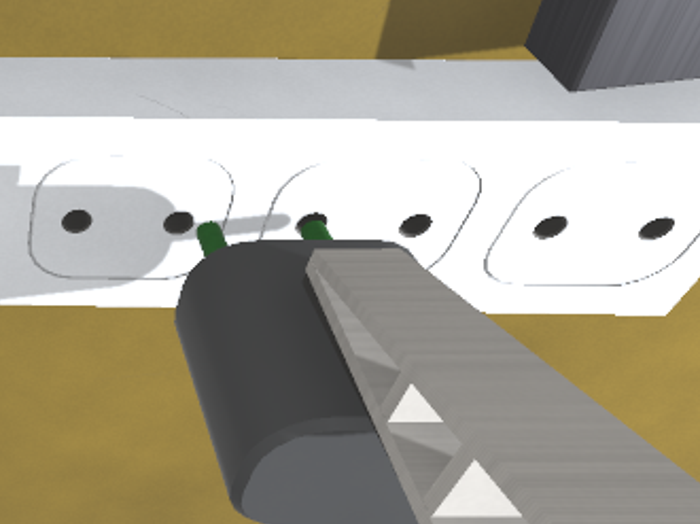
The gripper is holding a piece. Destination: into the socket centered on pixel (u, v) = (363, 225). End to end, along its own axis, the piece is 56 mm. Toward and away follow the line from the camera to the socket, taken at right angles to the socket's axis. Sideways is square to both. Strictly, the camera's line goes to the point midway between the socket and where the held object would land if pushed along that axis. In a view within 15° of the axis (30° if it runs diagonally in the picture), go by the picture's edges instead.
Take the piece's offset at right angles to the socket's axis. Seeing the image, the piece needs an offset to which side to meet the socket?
The right
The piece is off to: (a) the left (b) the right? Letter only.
a
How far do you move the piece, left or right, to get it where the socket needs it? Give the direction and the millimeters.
15.8 mm right
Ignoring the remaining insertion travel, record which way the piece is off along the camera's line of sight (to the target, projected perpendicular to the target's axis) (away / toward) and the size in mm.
Toward, 12.6 mm
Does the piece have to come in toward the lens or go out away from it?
out
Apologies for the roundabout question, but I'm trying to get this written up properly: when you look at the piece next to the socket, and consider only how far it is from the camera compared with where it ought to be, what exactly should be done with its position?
Move it farther from the camera
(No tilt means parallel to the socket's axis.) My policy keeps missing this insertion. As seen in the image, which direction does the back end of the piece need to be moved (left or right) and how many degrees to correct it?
Left, 2 degrees
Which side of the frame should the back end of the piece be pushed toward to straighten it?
Left
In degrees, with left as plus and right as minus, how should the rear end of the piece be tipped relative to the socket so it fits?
+2°
